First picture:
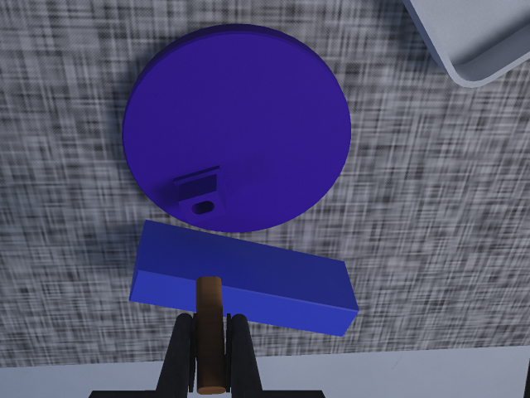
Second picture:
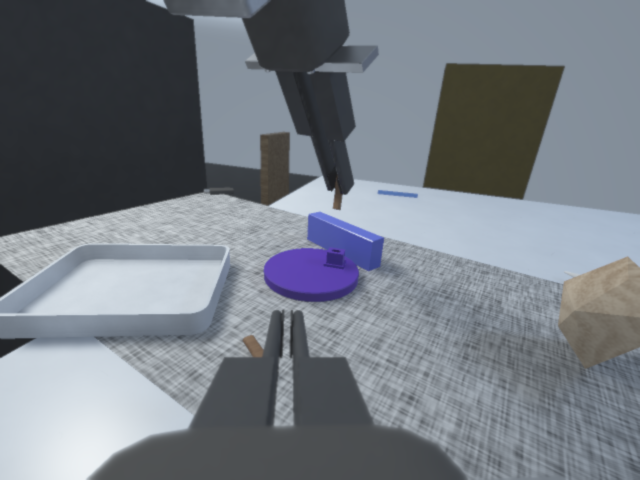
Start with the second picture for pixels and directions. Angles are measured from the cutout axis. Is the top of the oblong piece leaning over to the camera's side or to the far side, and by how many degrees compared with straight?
To the far side, 8 degrees.

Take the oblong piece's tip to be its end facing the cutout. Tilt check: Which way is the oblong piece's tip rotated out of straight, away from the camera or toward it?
The tip is rotated 8° toward the camera.

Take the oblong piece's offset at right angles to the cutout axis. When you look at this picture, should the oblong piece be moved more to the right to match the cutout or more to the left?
right

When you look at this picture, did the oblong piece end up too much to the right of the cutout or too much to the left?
left

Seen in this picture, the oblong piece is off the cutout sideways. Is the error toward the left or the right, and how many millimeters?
Toward the left, 3.0 mm

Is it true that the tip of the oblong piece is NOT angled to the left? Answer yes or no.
no
